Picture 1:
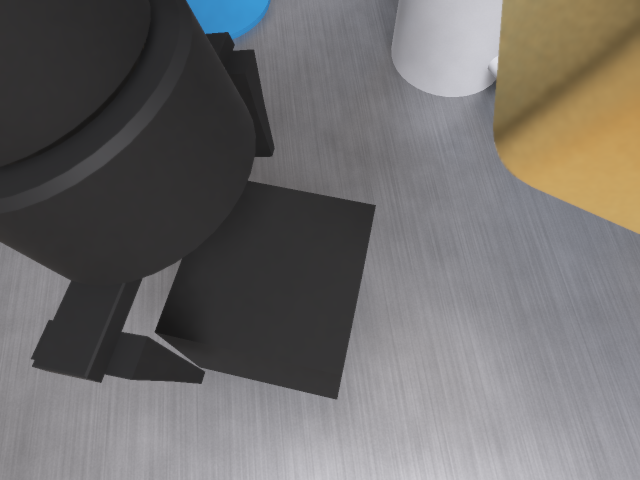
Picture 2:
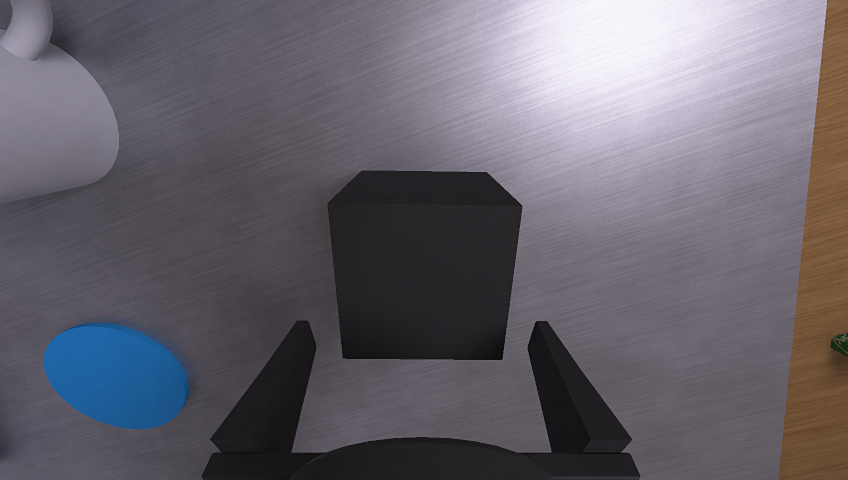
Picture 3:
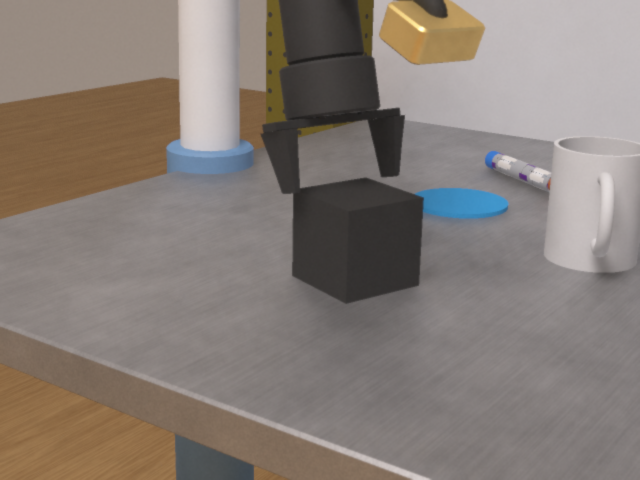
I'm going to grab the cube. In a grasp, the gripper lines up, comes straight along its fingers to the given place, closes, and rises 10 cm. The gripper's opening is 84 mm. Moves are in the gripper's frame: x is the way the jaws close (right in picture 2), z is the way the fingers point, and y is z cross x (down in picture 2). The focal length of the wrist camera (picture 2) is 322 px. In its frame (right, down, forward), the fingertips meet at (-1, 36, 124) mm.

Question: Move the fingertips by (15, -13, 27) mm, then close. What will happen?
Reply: A finger hits the cube on the way in.

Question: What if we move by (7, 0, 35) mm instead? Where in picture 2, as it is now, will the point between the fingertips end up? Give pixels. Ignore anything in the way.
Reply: (437, 272)

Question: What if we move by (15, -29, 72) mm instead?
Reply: (451, 180)

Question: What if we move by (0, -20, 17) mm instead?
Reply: (422, 265)

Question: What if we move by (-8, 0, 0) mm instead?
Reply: (401, 333)

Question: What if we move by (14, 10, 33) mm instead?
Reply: (451, 290)
